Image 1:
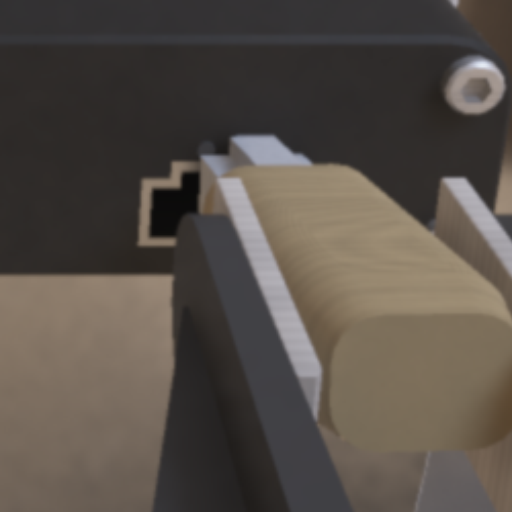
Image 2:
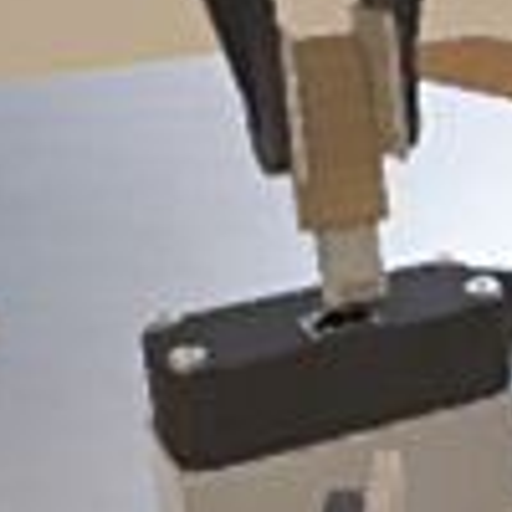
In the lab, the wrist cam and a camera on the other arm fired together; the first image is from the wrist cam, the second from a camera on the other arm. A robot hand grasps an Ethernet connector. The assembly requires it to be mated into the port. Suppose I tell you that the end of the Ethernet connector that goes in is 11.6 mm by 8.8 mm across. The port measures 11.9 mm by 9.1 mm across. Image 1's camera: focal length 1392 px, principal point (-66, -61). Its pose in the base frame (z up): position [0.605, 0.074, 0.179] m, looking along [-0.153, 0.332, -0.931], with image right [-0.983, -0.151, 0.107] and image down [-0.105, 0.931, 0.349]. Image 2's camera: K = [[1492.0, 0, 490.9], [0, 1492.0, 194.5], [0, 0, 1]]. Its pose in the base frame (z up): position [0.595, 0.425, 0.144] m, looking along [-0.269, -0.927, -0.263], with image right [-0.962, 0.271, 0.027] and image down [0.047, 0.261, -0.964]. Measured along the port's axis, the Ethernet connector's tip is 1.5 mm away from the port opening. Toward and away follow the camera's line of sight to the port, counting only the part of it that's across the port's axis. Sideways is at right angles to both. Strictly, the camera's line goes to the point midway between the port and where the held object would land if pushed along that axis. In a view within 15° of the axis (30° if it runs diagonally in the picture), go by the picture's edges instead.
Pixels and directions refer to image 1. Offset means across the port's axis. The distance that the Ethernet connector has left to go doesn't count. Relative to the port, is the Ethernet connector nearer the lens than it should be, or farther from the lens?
Nearer
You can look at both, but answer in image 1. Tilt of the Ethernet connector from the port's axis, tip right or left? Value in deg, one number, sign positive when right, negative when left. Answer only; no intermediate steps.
-6.9
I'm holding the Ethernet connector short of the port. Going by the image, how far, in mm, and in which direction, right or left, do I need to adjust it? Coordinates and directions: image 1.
6.5 mm, left
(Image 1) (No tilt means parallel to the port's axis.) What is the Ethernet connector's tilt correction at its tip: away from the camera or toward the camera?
The tip needs 12.0° toward the camera.
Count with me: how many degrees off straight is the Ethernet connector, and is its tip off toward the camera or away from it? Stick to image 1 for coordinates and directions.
12.0 degrees, away from the camera.
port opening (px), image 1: (200, 212)
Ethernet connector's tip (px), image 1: (250, 182)
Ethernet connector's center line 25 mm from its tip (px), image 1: (317, 258)
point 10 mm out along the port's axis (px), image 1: (216, 261)
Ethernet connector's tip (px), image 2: (355, 300)
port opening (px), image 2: (340, 320)
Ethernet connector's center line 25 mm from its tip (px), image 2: (337, 176)
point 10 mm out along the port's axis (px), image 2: (335, 272)
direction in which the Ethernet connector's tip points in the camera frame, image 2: [0.14, 0.99, 0.08]
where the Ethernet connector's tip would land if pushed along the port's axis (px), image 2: (356, 306)
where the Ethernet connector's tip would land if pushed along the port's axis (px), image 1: (247, 176)
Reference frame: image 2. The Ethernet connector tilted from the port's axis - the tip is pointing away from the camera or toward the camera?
toward
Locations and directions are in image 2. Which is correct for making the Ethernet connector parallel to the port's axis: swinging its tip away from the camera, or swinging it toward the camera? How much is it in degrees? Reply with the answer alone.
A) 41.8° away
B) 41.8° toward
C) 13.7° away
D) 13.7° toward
C
